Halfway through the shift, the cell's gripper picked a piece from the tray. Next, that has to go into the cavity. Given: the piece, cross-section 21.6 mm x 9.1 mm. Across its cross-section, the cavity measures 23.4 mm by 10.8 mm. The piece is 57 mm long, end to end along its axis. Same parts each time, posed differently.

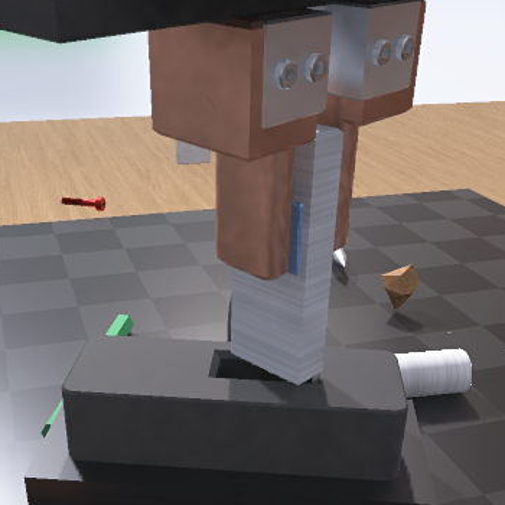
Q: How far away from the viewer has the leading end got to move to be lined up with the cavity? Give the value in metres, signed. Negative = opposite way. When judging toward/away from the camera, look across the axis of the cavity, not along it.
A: 0.0002

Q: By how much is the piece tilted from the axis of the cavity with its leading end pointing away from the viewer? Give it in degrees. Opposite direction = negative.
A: -0.3
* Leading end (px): (275,365)
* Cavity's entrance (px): (265,366)
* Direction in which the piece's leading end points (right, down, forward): [-0.02, 0.87, 0.48]

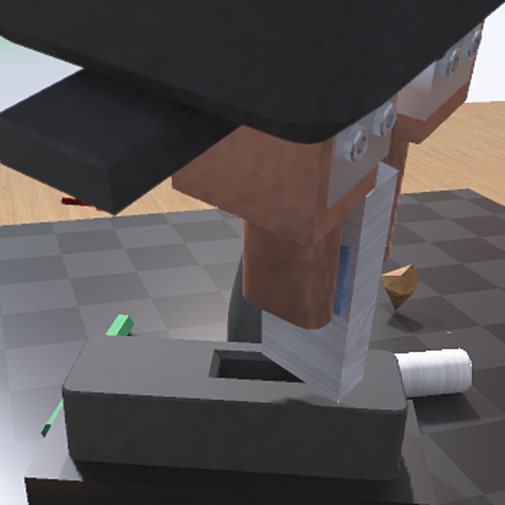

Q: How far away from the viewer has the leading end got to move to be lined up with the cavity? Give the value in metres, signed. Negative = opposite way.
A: 0.0105

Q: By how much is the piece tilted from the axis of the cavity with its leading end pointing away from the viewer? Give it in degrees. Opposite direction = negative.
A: 21.4
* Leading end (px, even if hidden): (311,368)
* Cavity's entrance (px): (265,366)
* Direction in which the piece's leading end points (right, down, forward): [0.03, 0.64, 0.77]

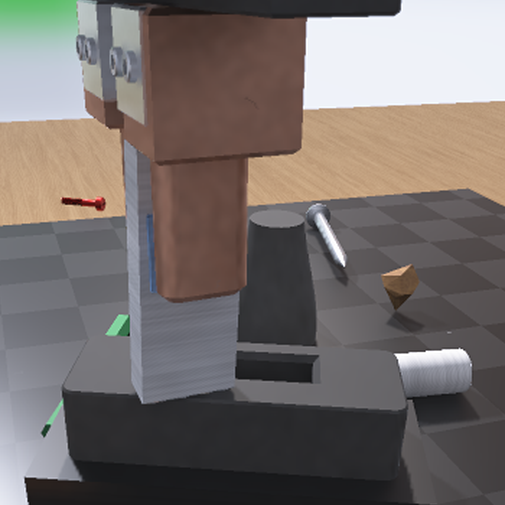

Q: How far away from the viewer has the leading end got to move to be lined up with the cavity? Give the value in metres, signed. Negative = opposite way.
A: 0.0116

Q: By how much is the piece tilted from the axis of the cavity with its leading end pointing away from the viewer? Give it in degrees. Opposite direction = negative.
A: 2.5
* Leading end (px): (183,388)
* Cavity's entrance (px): (265,366)
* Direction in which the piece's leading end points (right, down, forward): [-0.05, 0.85, 0.53]

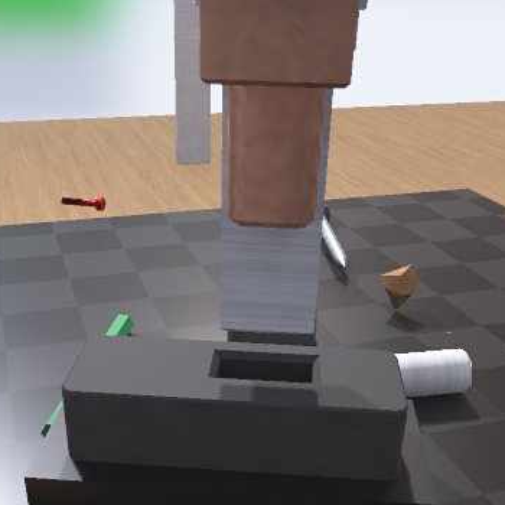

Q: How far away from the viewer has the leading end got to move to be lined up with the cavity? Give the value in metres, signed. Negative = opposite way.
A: 0.0000

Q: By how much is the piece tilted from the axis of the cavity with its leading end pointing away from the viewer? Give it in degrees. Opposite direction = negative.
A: 0.0
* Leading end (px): (267,326)
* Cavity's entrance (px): (265,366)
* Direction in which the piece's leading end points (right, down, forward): [-0.02, 0.87, 0.49]
